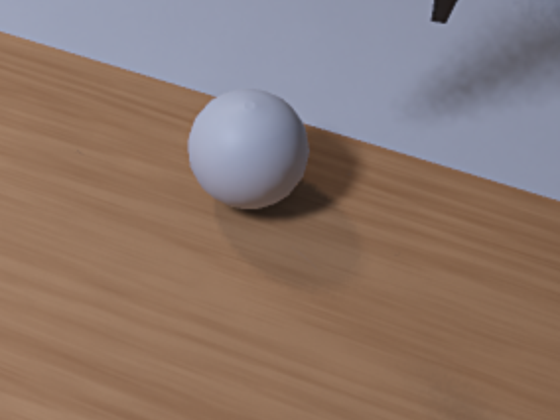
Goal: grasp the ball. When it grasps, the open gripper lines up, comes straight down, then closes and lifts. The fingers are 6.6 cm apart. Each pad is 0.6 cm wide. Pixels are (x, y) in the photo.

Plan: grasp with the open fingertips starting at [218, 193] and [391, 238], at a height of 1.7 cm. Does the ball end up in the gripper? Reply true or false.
false
